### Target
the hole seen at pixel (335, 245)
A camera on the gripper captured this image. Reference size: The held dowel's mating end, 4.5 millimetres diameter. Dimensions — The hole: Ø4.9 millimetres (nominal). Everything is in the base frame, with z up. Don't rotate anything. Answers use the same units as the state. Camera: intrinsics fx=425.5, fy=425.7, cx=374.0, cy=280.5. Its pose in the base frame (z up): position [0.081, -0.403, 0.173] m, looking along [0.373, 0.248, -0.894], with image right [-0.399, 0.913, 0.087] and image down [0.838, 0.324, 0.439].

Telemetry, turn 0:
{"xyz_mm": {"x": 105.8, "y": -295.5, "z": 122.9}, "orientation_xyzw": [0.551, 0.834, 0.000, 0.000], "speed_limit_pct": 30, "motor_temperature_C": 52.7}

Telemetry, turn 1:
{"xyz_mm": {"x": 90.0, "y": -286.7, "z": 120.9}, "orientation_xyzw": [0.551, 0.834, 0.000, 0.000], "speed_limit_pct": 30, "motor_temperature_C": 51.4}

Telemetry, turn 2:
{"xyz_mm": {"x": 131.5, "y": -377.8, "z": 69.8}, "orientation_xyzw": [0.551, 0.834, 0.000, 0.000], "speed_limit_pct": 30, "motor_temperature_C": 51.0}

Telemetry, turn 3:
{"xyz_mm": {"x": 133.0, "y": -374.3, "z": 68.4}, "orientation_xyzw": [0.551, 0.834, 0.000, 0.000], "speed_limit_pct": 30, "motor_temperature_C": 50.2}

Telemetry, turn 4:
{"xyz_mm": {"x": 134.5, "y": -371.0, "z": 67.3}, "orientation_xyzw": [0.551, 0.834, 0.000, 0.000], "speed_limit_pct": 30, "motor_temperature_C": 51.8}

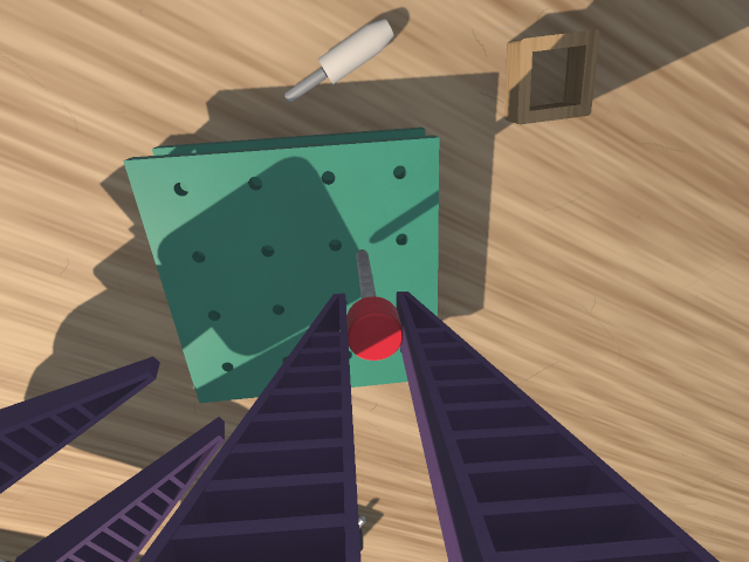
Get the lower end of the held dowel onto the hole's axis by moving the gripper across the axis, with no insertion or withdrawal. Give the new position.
{"x": 137.2, "y": -380.7, "z": 67.3}
